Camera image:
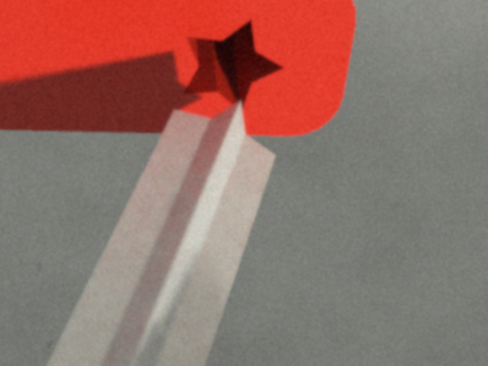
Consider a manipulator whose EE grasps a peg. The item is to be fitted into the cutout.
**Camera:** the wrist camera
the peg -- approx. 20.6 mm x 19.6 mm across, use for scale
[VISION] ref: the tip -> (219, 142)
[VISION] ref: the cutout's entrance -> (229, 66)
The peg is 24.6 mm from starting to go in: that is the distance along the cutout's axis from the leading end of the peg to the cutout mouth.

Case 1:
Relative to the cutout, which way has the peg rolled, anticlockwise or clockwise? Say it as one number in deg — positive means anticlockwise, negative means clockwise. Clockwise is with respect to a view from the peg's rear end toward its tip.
1
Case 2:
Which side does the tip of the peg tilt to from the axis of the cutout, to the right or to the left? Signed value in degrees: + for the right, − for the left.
15
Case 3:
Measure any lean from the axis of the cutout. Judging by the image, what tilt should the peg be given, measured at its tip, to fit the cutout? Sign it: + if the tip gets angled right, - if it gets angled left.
-15°
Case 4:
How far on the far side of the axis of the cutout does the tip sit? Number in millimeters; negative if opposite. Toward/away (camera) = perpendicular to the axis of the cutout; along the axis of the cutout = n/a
2
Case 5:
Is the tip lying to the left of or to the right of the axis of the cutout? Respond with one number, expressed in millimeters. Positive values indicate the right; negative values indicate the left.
-3
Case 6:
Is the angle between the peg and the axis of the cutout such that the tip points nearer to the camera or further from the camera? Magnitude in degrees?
3° further
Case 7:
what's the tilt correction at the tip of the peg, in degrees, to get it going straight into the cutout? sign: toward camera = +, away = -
+3°
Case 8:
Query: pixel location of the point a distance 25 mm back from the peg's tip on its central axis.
(188, 217)
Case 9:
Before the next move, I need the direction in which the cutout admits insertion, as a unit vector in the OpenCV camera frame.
[0.06, -0.63, 0.78]
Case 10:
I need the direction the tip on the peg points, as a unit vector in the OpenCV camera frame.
[0.32, -0.60, 0.74]
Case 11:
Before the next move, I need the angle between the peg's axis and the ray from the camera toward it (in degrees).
33
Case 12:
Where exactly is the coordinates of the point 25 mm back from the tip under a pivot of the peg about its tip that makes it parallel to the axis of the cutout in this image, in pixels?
(227, 222)
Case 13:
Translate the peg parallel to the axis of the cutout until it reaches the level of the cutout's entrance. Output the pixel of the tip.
(213, 77)
